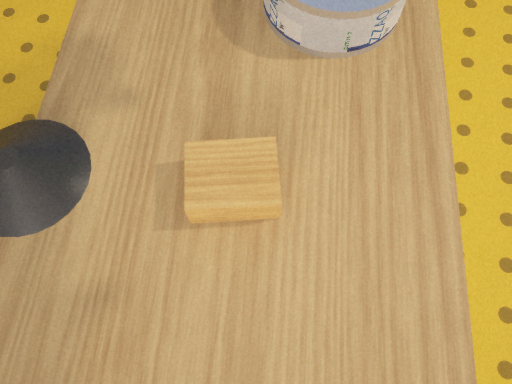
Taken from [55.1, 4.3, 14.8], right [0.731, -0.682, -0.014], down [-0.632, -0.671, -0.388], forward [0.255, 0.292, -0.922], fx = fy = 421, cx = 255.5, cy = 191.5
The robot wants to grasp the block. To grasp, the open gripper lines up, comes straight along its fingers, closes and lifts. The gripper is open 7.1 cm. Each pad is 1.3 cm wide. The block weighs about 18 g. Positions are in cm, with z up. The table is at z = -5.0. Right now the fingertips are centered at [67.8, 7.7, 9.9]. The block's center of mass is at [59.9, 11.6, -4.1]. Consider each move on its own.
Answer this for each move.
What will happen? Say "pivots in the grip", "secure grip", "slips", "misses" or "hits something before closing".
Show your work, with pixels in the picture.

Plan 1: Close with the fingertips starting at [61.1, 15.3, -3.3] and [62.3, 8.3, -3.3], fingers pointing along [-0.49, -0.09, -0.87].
Open fingertips: [200, 110] and [316, 187]
Their height above the table: 1.7 cm
Way in: clear.
The fingers overlap it by 0.6 cm from their tips.
They meet a corner or a slope.
That's too steep for friction to hold.
Answer: slips

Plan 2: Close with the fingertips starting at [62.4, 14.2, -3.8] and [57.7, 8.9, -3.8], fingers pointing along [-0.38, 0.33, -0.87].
Open fingertips: [235, 114] and [236, 247]
Their height above the table: 1.2 cm
Way in: clear.
The fingers overlap it by 1.2 cm from their tips.
Width at the pads: 3.5 cm
Once gripped, the pads press on it head-on.
Weight: about 18 g
Center of mass: [232, 180]
The pads can hold that.
Answer: secure grip

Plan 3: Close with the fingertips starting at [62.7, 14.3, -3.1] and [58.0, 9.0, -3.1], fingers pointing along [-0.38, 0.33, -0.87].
Open fingertips: [236, 102] and [238, 237]
Their height above the table: 1.9 cm
Way in: clear.
The fingers overlap it by 0.3 cm from their tips.
Width at the pads: 3.5 cm
Once gripped, the pads press on it head-on.
Weight: about 18 g
Center of mass: [232, 180]
The pads can hold that.
Answer: secure grip

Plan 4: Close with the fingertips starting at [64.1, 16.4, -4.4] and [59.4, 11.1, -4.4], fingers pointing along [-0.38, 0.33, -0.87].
Open fingertips: [231, 79] and [232, 196]
Their height above the table: 0.6 cm
Way in: a finger hits the block at [266, 186].
Answer: hits something before closing

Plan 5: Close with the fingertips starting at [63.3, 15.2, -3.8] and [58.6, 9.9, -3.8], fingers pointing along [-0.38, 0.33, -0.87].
Open fingertips: [234, 93] and [235, 219]
Their height above the table: 1.2 cm
Way in: clear.
The fingers overlap it by 1.2 cm from their tips.
Width at the pads: 3.5 cm
Once gripped, the pads press on it head-on.
Weight: about 18 g
Center of mass: [232, 180]
The pads can hold that.
Answer: secure grip

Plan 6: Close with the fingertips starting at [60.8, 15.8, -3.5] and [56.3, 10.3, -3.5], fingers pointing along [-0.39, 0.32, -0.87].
Open fingertips: [189, 110] and [190, 243]
Their height above the table: 1.5 cm
Way in: clear.
The fingers overlap it by 0.8 cm from their tips.
Width at the pads: 3.5 cm
Once gripped, the pads press on it head-on.
Weight: about 18 g
Center of mass: [232, 180]
The pads can hold that.
Answer: secure grip

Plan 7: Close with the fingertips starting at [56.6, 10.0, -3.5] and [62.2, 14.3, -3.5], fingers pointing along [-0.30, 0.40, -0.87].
Open fingertips: [199, 245] and [229, 112]
Their height above the table: 1.5 cm
Way in: clear.
The fingers overlap it by 0.9 cm from their tips.
Width at the pads: 3.9 cm
Once gripped, the pads press on it about 15° from head-on.
Weight: about 18 g
Center of mass: [232, 180]
The pads can hold that.
Answer: secure grip

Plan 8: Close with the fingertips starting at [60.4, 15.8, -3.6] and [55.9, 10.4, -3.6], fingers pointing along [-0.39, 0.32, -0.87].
Open fingertips: [184, 115] and [183, 249]
Their height above the table: 1.4 cm
Way in: clear.
The fingers overlap it by 0.9 cm from their tips.
Width at the pads: 3.5 cm
Once gripped, the pads press on it head-on.
Weight: about 18 g
Center of mass: [232, 180]
The pads can hold that.
Answer: secure grip
